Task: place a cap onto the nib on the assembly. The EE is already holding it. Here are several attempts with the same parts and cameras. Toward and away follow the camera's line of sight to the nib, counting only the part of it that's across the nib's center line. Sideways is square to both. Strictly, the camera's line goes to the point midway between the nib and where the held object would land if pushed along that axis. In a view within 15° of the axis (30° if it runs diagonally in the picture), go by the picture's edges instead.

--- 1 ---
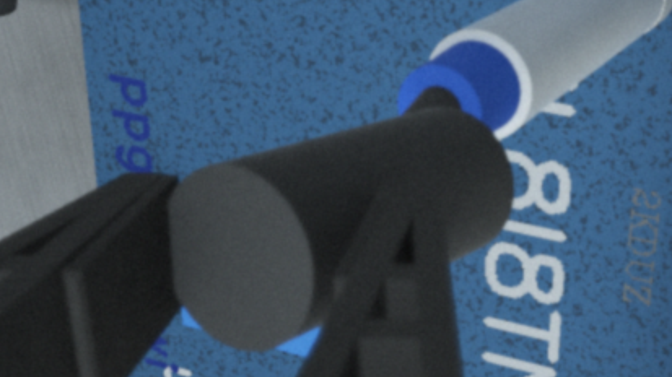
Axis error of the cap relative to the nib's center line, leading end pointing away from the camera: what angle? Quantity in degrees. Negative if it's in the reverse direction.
-1.3
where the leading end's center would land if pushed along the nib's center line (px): x=466, y=167
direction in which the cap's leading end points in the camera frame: [0.42, -0.21, 0.88]

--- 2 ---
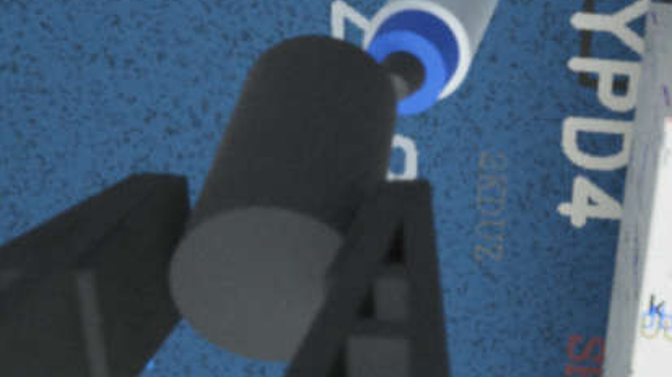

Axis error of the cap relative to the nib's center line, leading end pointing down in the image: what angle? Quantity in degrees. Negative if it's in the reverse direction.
-11.2
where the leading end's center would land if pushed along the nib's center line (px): x=352, y=64
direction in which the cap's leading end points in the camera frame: [-0.08, -0.54, 0.84]

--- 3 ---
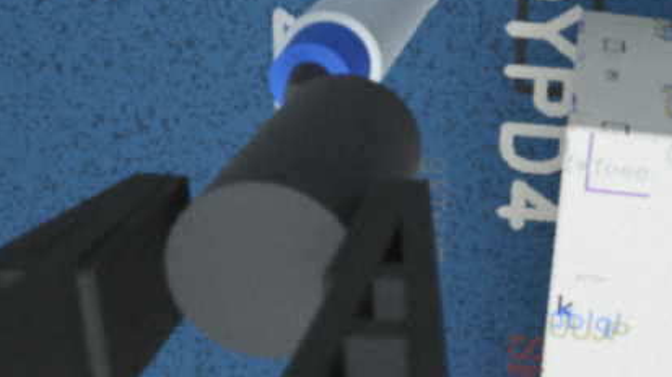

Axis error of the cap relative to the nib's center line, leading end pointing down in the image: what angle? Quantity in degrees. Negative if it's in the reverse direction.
0.0
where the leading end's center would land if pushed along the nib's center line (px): x=383, y=90
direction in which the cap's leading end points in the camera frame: [0.00, -0.37, 0.93]
